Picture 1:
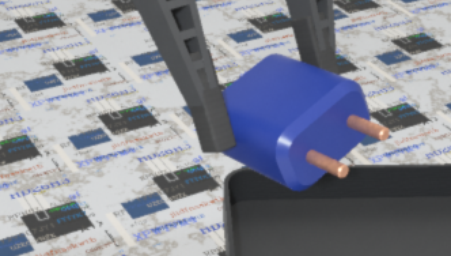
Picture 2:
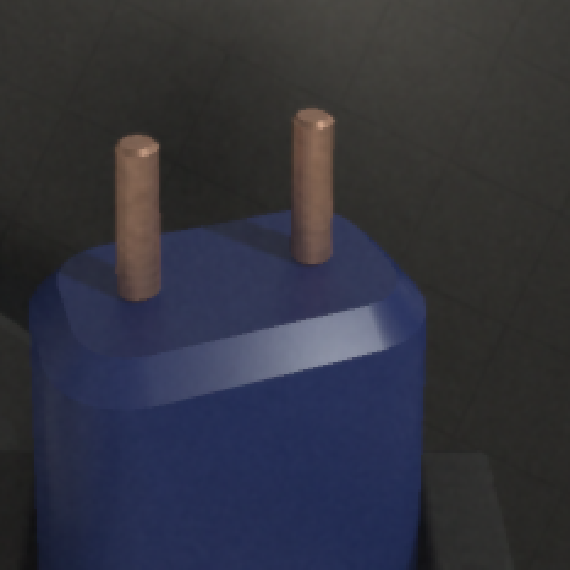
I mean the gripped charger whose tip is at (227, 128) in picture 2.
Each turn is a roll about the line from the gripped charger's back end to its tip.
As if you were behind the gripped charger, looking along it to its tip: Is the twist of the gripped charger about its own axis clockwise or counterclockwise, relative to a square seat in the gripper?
clockwise

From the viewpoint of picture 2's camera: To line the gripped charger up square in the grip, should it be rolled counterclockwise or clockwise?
clockwise

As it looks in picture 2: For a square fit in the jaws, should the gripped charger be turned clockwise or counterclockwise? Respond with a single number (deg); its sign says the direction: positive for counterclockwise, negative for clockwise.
-20

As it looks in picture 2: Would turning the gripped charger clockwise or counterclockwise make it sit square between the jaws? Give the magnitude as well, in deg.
20 degrees clockwise

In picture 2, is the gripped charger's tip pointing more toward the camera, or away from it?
toward

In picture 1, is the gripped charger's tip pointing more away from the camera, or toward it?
toward
